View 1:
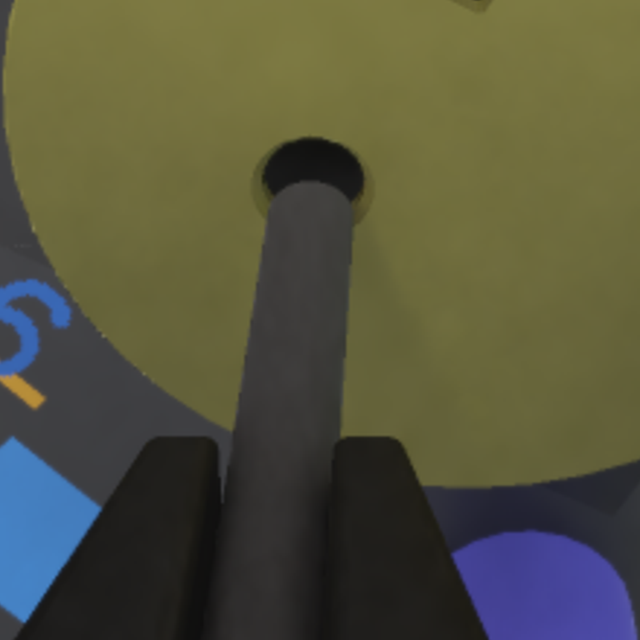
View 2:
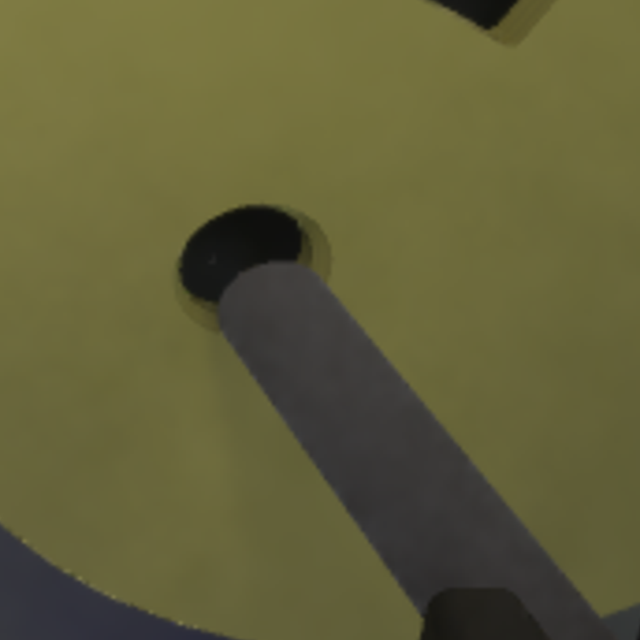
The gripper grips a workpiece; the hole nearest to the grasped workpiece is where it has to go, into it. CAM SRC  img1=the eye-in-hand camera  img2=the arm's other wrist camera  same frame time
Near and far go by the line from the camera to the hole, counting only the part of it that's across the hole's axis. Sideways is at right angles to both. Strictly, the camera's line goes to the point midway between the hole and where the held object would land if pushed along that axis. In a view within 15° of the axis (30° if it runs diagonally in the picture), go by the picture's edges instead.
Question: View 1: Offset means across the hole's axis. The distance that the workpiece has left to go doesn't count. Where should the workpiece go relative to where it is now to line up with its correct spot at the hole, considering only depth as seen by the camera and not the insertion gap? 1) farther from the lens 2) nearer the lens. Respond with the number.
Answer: 2
